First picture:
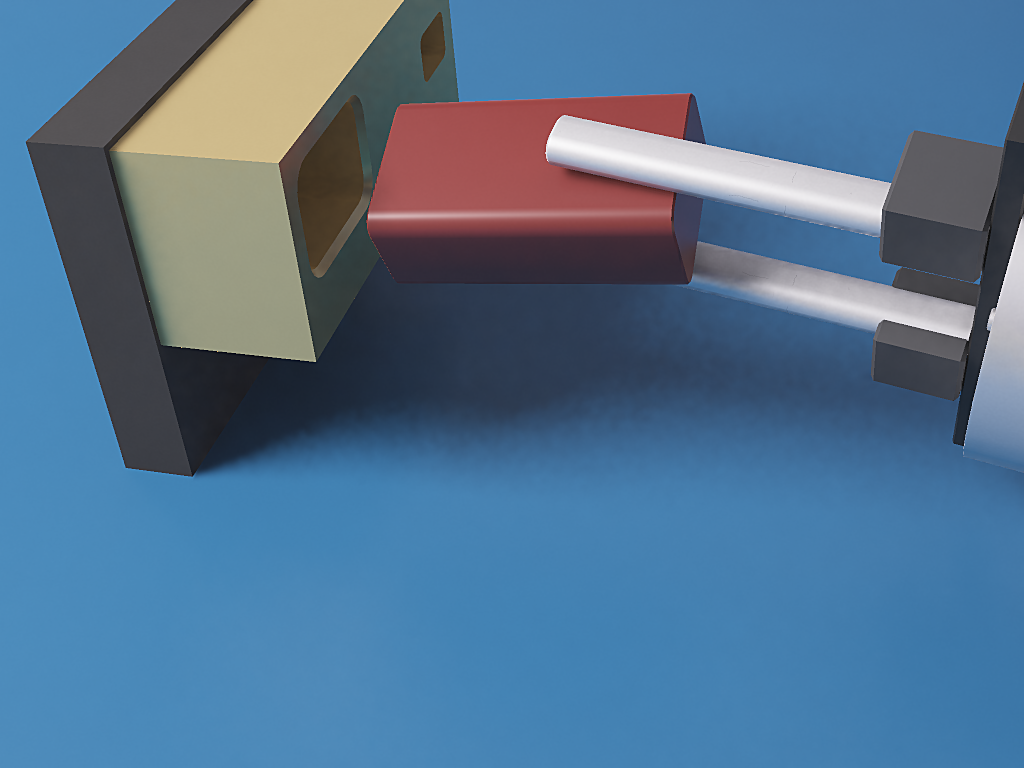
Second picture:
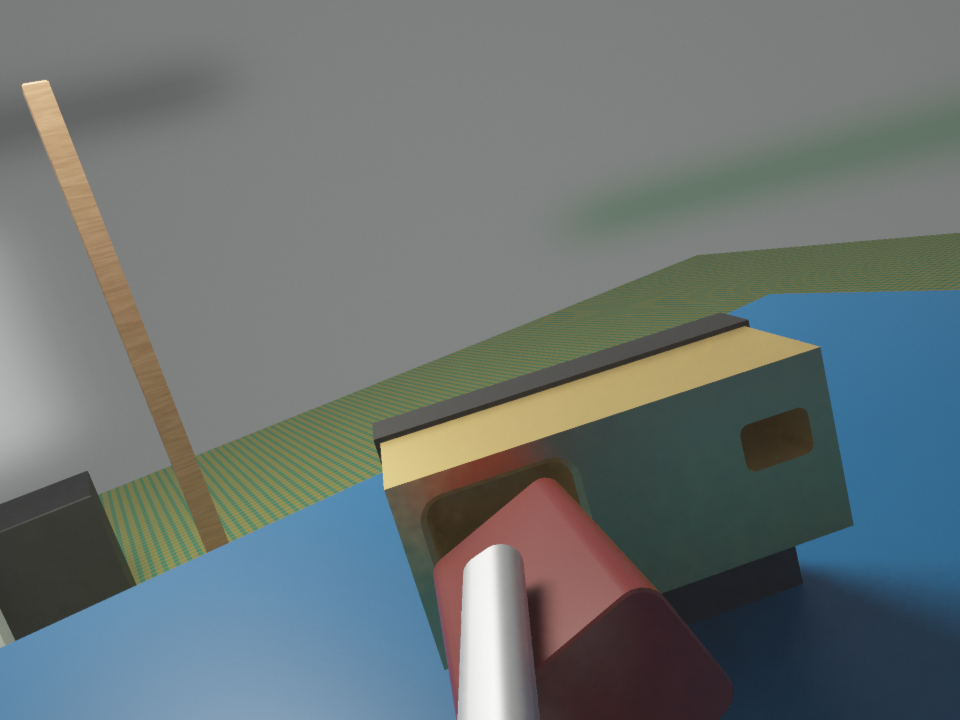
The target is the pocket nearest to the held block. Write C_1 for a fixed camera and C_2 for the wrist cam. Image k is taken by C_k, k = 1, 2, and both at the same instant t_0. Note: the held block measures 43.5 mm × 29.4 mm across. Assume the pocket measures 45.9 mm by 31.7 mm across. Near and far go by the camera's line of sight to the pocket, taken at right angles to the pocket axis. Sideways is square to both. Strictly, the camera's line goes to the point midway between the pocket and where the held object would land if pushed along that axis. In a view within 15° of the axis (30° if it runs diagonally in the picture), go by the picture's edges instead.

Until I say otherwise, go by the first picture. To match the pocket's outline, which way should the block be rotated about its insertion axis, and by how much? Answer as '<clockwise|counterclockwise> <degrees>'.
clockwise 22

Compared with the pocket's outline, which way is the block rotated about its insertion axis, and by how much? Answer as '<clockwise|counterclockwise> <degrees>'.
counterclockwise 22

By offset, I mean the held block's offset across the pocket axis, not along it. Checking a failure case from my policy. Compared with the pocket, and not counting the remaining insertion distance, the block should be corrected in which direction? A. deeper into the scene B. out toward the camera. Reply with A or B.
A

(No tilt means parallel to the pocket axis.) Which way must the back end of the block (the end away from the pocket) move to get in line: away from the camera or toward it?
Away from the camera

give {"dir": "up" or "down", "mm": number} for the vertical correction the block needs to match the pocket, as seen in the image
{"dir": "up", "mm": 1.1}

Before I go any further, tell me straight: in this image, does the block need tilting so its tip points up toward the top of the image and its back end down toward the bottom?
Yes

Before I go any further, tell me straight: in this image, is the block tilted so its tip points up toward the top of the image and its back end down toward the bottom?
No

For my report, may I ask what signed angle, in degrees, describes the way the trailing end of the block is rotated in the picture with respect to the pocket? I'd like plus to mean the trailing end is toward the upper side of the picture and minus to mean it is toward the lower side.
+5°
